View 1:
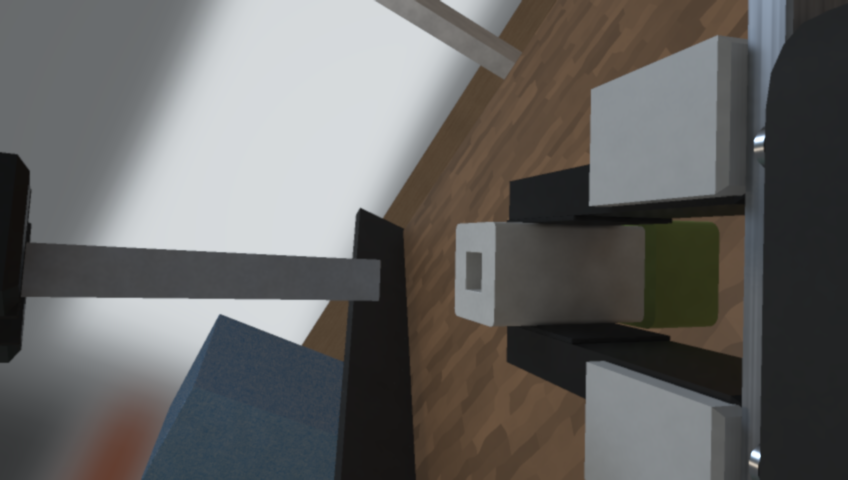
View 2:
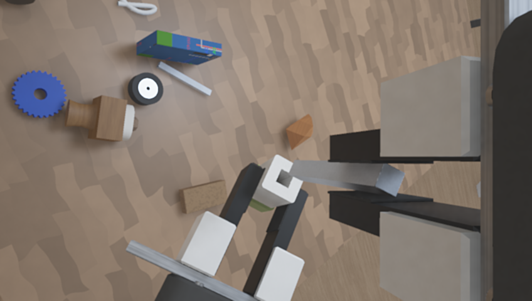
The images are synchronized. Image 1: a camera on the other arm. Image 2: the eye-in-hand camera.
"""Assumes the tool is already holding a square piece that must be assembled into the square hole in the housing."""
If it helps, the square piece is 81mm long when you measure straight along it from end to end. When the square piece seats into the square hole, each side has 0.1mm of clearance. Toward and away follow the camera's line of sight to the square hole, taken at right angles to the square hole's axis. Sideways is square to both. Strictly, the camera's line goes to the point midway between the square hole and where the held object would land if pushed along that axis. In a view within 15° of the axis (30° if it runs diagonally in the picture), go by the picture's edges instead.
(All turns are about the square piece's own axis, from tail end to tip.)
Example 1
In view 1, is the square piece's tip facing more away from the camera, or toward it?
away

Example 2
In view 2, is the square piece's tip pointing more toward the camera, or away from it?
away

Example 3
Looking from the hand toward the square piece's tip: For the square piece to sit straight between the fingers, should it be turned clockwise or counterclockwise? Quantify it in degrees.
25.0 degrees counterclockwise
